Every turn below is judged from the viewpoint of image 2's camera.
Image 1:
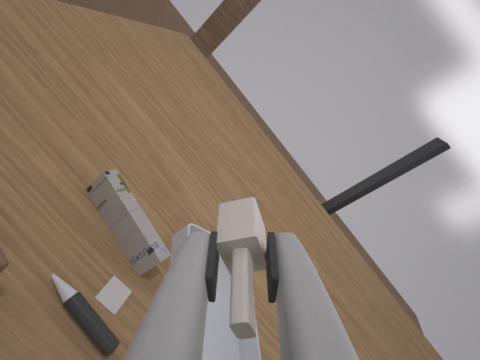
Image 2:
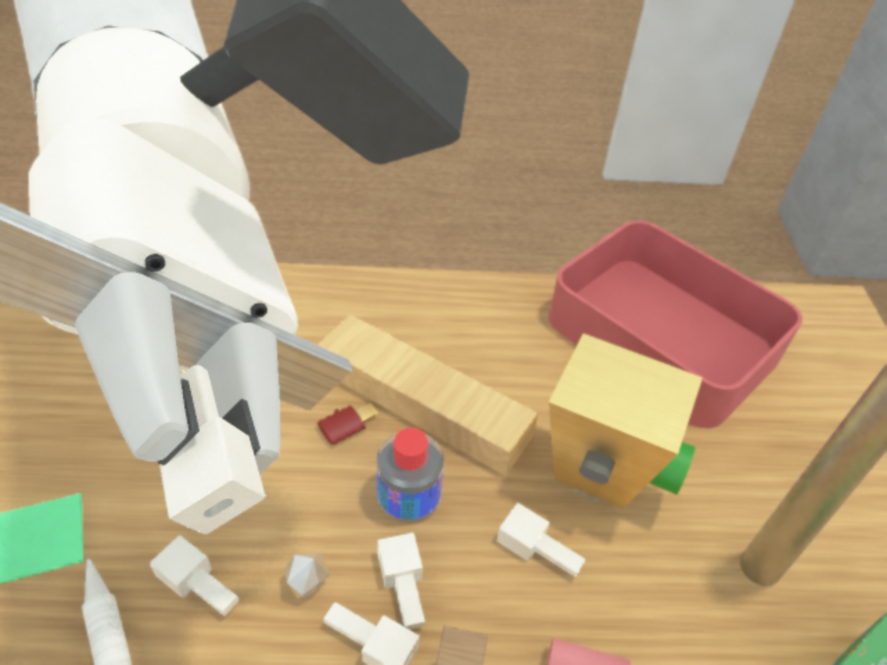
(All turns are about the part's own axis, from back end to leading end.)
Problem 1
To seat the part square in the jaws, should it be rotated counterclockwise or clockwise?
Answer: counterclockwise

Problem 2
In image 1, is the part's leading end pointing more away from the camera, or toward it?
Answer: away
